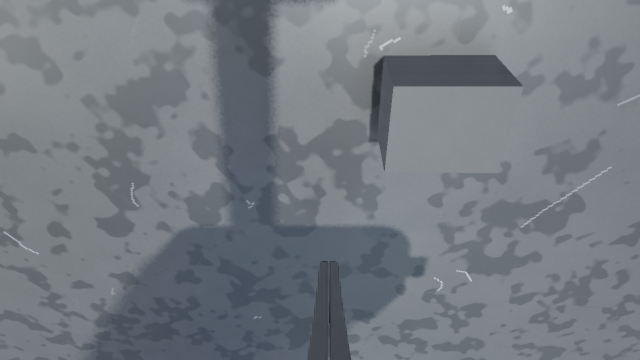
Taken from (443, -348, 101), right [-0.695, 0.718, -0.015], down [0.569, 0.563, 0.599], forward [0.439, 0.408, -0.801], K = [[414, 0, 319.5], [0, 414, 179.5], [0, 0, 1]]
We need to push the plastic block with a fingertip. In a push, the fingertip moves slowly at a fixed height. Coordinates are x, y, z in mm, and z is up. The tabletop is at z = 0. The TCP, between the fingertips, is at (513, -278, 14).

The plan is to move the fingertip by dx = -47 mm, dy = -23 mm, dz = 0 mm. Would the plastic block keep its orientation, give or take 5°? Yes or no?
No
